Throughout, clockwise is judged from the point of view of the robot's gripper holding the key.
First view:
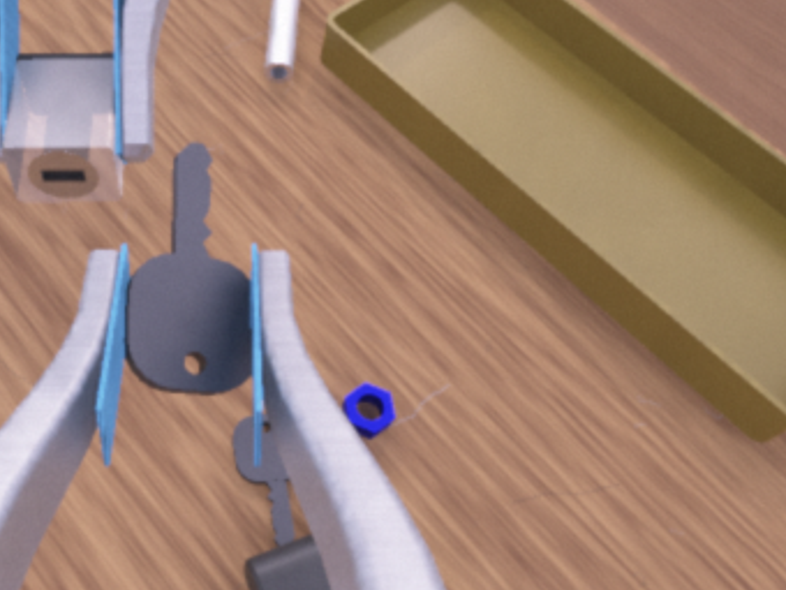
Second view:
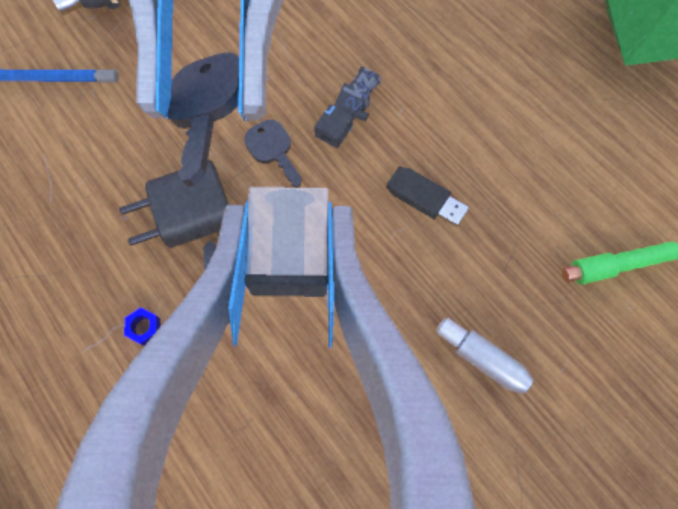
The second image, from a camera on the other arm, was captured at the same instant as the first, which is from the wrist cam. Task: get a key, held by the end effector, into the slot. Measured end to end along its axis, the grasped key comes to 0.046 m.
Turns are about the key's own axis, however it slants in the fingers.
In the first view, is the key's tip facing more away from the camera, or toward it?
away
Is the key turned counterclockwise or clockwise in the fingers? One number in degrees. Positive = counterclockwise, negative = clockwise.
-21
